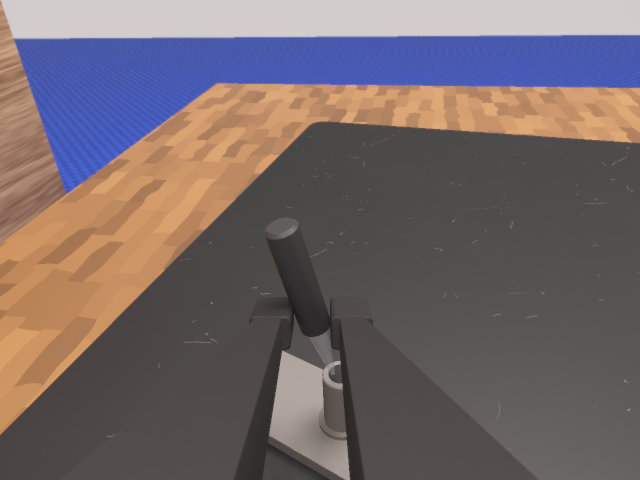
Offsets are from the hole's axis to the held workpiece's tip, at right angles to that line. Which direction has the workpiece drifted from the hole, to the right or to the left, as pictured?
It has drifted to the left.
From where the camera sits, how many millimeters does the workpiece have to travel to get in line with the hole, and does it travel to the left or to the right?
3 mm, to the right
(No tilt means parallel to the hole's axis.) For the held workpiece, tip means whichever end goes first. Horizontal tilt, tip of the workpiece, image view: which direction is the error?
Right
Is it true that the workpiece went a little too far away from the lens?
No
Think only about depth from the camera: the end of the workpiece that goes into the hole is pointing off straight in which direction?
Away from the camera
